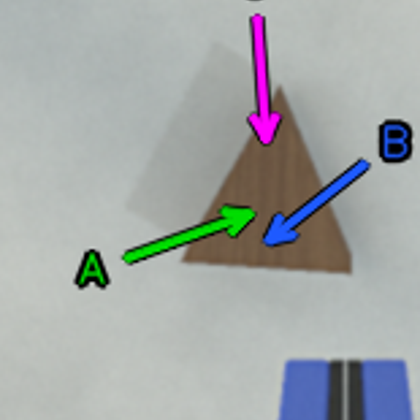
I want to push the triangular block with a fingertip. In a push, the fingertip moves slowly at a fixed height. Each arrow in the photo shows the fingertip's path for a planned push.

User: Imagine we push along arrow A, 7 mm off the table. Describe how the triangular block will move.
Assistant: It slides, and turns counterclockwise by about 25° (seen from above).
